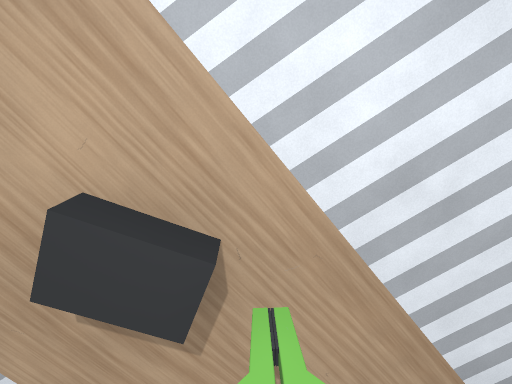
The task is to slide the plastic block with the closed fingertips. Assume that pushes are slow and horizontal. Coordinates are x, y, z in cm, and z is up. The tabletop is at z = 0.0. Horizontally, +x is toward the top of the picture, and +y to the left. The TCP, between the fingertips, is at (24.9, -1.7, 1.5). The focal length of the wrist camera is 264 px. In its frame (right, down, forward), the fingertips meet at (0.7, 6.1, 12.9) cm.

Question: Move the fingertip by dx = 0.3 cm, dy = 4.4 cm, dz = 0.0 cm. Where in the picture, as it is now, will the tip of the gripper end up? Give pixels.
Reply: (179, 312)

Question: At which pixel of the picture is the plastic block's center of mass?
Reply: (132, 268)

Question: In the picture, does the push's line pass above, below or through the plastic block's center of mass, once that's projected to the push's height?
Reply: Below it

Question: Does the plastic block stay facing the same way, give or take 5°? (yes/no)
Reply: no

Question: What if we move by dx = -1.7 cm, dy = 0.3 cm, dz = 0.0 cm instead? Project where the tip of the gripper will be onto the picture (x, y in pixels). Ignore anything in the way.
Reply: (263, 343)
